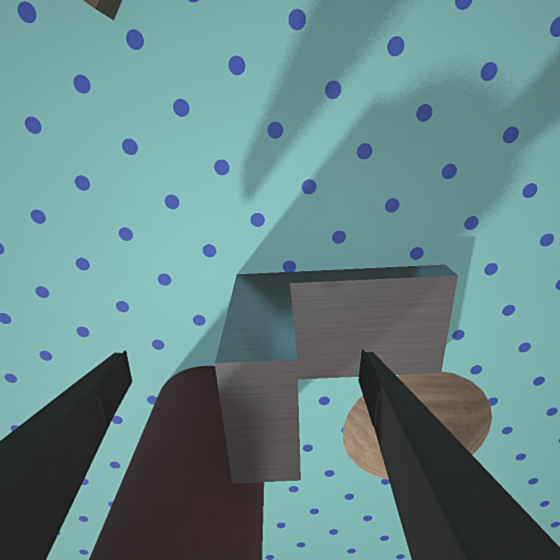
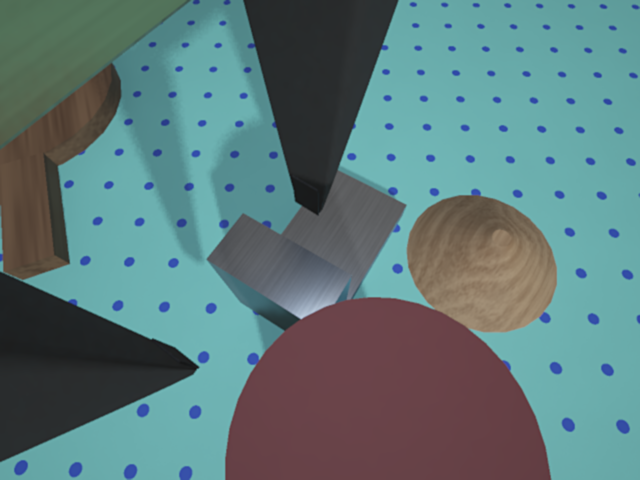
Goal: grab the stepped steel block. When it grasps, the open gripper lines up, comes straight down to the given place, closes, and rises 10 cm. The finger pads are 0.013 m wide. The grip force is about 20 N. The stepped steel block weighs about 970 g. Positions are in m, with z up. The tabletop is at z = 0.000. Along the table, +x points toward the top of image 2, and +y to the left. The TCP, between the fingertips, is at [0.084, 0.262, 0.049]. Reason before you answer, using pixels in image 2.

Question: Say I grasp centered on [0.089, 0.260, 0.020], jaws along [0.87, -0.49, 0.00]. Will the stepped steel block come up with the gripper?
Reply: Open fingertips: [221, 357] and [308, 224]
Their height above the table: 0.020 m
Way in: clear.
The fingers overlap it by 0.045 m from their tips.
Width at the pads: 0.023 m
Once gripped, the pads press on it head-on.
Weight: about 970 g
Center of mass: [307, 268], 0.021 m horizontally from the middle of where it's gripped
The pads can hold that.
Answer: Yes.
